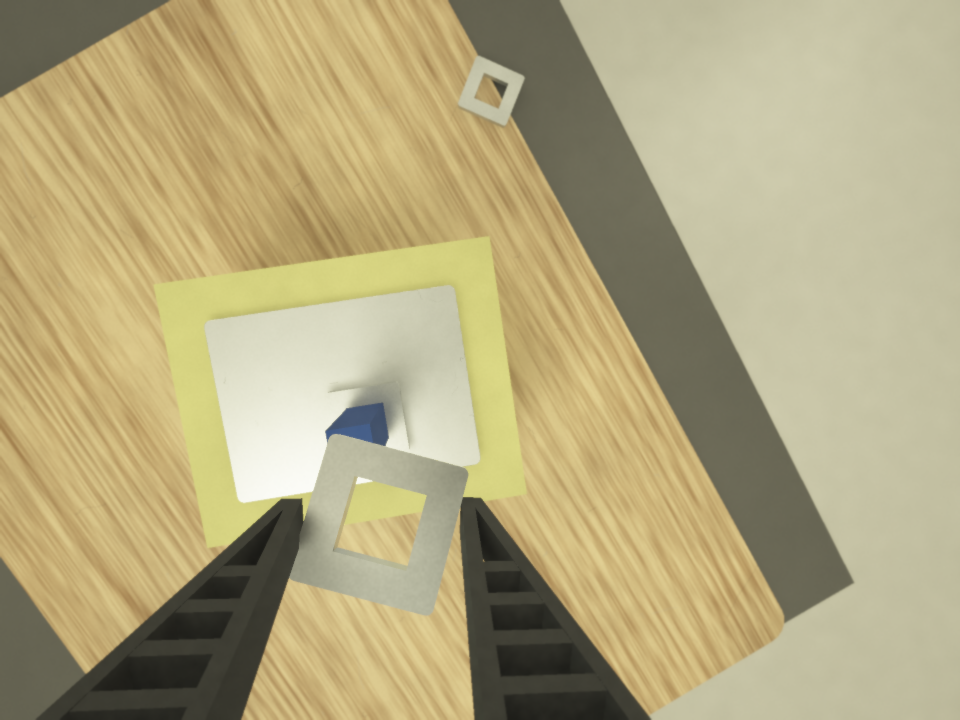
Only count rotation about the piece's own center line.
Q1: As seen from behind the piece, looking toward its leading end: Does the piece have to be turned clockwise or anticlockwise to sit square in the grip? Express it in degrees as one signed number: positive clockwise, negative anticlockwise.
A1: -15
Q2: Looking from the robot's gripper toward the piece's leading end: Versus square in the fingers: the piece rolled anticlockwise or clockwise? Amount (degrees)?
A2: 15 degrees clockwise
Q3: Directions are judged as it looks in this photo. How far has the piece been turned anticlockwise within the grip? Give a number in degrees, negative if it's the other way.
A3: -15
